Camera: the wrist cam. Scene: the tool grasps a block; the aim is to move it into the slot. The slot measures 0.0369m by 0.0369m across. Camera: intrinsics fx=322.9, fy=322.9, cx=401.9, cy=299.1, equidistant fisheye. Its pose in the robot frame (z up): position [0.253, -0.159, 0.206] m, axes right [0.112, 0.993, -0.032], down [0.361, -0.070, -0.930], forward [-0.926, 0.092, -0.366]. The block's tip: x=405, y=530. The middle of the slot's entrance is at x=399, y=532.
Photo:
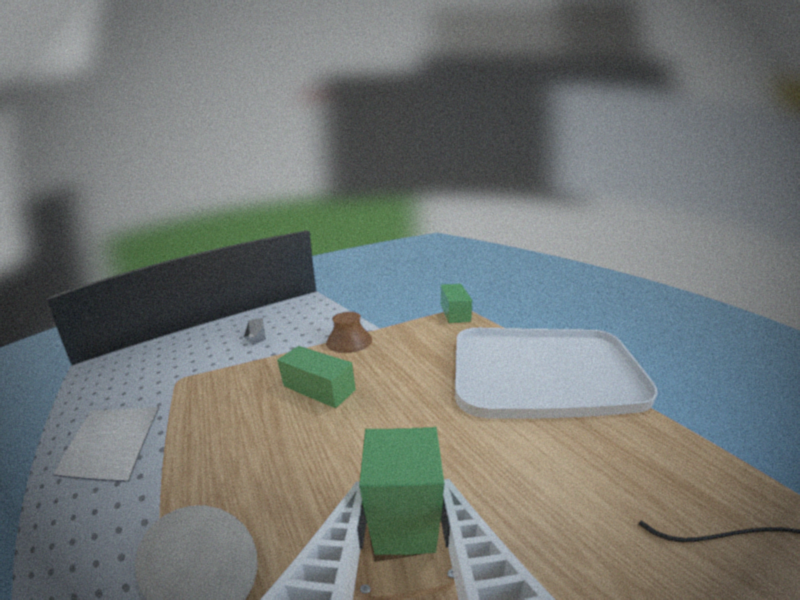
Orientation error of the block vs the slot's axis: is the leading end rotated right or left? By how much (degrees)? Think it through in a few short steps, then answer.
Leading end at x=405, y=530
50 mm back along its center line: x=402, y=486
If it were straight, that would be at x=402, y=485
The difference has a component of 0.4 px right
At about 2.02 px/mm, that's 0.4 / 2.02 = 0.2 mm
Its top leans asin(0.2 / 50) = 0° that way
So: 0°
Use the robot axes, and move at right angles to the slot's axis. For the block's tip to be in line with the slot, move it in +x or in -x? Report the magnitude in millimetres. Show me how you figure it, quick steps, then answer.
Move right ≈ -3.5 mm, along [0.05, 1.00, 0.00]
Move away from the camera ≈ 0.4 mm, along [-1.00, 0.05, 0.00]
x: -3.5 × 0.05 + 0.4 × -1.0 = -0.6 mm
So: -x, 0.6 mm
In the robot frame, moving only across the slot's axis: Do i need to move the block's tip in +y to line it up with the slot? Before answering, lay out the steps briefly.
Move right ≈ -3.5 mm, along [0.05, 1.00, 0.00]
Move away from the camera ≈ 0.4 mm, along [-1.00, 0.05, 0.00]
y: -3.5 × 1.0 + 0.4 × 0.05 = -3.5 mm
So: no
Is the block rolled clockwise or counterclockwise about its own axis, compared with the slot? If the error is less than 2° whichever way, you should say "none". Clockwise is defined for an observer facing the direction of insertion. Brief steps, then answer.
Across its leading end, its midline runs from x=377, y=530 to x=433, y=528
Matched to the slot, that would run from x=377, y=534 to x=432, y=525
So it's rolled about 10° clockwise
So: clockwise
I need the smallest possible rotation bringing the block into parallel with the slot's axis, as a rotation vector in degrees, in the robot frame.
[0, -1, 0]
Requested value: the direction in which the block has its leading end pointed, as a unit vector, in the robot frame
[-0.01, 0.00, -1.00]
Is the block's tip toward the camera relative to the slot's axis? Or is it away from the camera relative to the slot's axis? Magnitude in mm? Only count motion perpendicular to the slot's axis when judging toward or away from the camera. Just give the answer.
toward, 0.4 mm
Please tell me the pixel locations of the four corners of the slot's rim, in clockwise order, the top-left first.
x=366, y=513, x=422, y=504, x=436, y=551, x=373, y=562
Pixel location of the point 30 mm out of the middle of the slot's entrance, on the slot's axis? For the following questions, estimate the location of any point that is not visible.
x=397, y=508
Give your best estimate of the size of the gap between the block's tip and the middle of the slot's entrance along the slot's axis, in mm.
3.4 mm
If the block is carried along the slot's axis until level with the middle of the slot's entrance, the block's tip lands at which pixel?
x=405, y=532
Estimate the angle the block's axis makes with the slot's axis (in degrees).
1°
